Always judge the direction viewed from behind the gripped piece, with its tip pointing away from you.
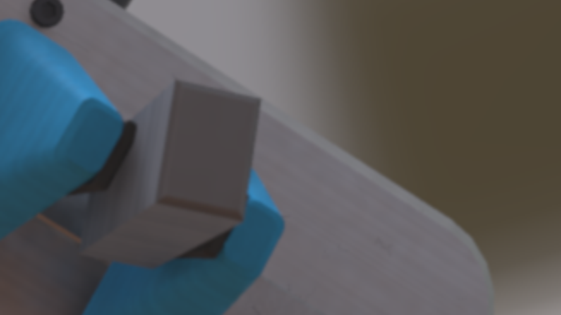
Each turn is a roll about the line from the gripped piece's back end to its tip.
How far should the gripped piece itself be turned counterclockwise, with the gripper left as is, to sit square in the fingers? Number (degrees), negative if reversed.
18
